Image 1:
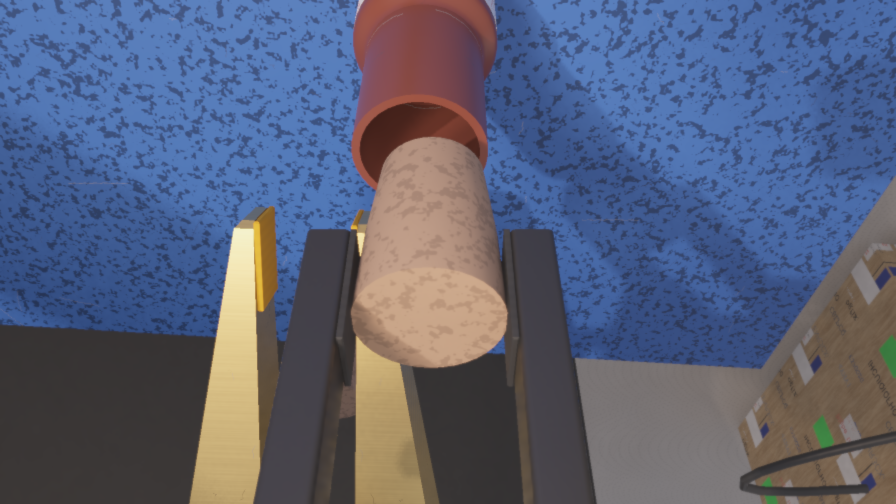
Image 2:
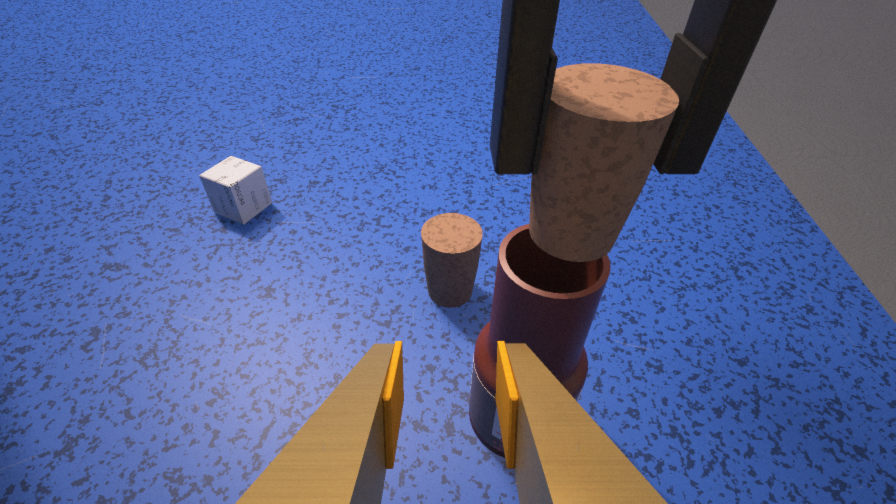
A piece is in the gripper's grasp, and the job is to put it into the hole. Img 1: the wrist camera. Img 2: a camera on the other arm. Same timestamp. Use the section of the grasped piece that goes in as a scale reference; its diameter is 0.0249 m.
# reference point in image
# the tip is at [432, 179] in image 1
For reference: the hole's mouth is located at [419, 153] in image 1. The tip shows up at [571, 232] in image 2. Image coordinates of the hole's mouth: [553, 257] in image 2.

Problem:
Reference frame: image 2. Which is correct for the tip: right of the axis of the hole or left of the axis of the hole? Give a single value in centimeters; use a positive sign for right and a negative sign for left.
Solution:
0.27
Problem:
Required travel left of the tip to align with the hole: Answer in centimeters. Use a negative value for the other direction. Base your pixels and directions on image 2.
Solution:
0.27
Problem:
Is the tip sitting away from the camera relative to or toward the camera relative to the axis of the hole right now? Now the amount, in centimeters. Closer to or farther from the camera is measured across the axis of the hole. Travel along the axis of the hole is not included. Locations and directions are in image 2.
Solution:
away, 0.10 cm
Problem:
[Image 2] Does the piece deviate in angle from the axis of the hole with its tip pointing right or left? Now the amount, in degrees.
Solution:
0 degrees
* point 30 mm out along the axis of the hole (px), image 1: [414, 253]
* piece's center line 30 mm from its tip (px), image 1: [430, 288]
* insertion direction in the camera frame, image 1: [0.00, -0.71, 0.70]
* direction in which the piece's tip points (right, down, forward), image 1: [0.00, -0.71, 0.70]
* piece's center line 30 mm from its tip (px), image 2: [599, 123]
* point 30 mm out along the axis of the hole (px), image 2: [577, 159]
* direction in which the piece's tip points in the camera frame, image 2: [-0.02, 0.73, 0.68]
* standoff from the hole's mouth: 0.86 cm
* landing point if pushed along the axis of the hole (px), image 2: [564, 257]
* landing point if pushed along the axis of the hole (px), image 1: [433, 153]
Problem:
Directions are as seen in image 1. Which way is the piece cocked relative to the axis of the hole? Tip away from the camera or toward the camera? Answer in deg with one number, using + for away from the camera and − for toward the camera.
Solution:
0
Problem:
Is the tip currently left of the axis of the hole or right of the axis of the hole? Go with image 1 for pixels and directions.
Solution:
right
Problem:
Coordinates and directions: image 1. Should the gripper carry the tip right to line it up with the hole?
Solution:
no
